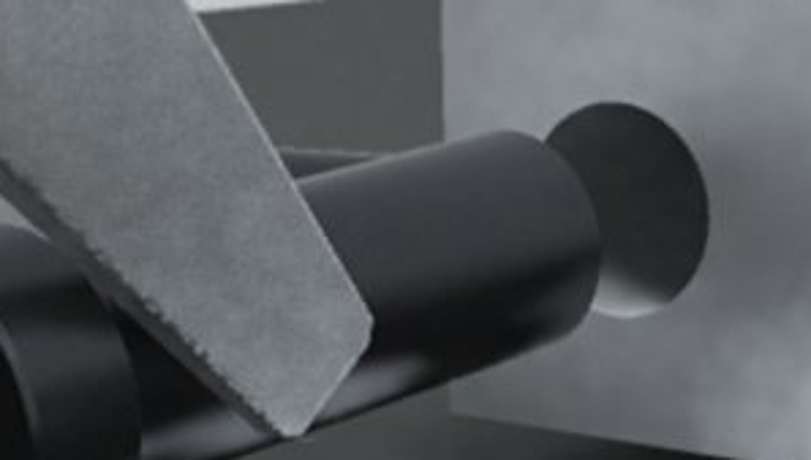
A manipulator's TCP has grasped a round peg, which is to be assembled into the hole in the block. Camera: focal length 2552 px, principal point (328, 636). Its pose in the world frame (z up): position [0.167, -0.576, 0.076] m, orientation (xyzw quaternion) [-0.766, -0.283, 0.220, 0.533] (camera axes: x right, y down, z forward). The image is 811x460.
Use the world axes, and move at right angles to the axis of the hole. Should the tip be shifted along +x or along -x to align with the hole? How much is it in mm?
0.0 mm
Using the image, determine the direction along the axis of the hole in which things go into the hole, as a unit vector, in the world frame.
[-0.06, 1.00, 0.00]
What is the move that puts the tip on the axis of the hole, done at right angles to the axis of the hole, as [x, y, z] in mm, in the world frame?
[0.0, 0.0, 0.0]
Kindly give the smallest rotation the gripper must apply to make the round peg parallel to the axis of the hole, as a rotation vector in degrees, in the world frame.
[-2, 0, 4]
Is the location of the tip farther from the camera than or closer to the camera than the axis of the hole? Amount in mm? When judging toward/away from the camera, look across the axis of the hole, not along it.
0.0 mm
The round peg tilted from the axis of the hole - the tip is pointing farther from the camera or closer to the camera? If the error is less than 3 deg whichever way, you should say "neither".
closer
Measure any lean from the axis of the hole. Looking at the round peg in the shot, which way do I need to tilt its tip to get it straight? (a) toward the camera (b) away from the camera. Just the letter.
b
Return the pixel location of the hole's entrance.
(616, 210)
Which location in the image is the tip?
(525, 237)
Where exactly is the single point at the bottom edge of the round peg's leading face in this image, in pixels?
(549, 322)
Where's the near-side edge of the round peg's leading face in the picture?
(592, 217)
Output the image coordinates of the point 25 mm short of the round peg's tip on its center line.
(337, 295)
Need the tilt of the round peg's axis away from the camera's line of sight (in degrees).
40
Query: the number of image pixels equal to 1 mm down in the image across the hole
10.8
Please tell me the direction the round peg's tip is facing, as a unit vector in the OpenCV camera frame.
[0.67, -0.30, 0.68]
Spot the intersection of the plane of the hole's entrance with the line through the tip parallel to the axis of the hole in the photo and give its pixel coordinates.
(616, 210)
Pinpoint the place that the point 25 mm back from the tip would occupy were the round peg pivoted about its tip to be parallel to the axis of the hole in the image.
(352, 288)
